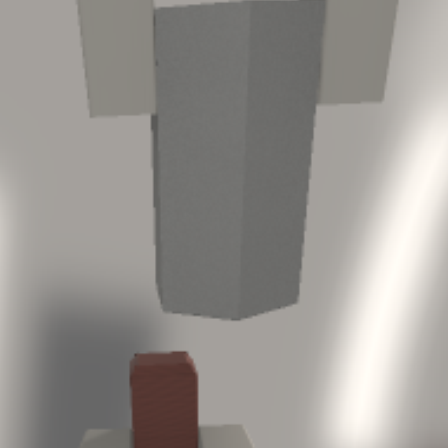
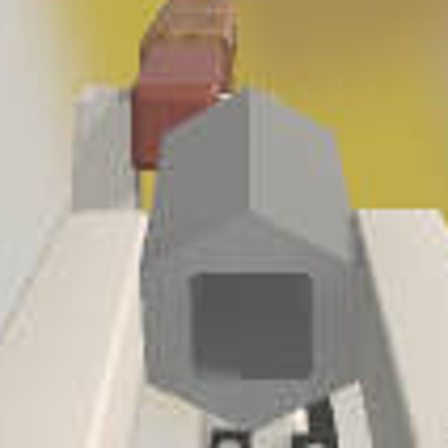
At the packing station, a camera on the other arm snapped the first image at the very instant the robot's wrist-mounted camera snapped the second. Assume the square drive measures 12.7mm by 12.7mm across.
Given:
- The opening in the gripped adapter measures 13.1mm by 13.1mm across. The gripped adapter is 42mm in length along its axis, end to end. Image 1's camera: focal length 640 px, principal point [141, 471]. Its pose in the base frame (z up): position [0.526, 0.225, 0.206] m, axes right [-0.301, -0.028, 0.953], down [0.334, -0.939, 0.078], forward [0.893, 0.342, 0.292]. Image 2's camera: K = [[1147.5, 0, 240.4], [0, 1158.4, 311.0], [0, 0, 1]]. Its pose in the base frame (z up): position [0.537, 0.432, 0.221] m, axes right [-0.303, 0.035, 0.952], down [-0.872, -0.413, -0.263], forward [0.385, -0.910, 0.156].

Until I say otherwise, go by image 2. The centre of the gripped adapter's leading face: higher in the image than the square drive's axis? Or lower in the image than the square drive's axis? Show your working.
Leading end at [249, 179], square drive at [173, 130]
Gap along the axis ≈ 11.9 mm
Pushed straight on, it lands at [249, 160]
Its miss has a component of 29.1 px toward the bottom of the picture
Scale that way ≈ 6.72 px/mm
Offset = 29.1 / 6.72 = 4.3 mm
Answer: lower
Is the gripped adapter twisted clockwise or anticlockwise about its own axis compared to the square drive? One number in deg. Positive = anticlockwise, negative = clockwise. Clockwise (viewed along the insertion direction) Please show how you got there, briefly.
Across its leading end, its midline runs from [166, 179] to [333, 178]
Matched to the square drive, that would run from [166, 177] to [333, 180]
So it's rolled about 2° anticlockwise
Answer: 2
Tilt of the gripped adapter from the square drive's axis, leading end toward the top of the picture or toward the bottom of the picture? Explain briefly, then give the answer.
Leading end at [249, 179]
30 mm back along its center line: [250, 276]
If it were straight, that would be at [252, 241]
The difference has a component of 36.0 px toward the bottom of the picture
At about 8.34 px/mm, that's 36.0 / 8.34 = 4.3 mm
Its tail end leans asin(4.3 / 30) = 8° that way, so its leading end points toward the top of the picture
Answer: up
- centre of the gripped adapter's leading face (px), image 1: [223, 296]
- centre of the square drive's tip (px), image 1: [161, 358]
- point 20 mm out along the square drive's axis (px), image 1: [158, 249]
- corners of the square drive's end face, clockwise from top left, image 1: [134, 352], [186, 350], [191, 364], [135, 366]
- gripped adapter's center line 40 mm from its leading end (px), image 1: [231, 25]
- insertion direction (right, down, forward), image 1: [0.04, 0.91, 0.41]
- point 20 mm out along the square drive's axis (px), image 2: [164, 161]
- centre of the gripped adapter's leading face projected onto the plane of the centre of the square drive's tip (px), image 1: [223, 360]
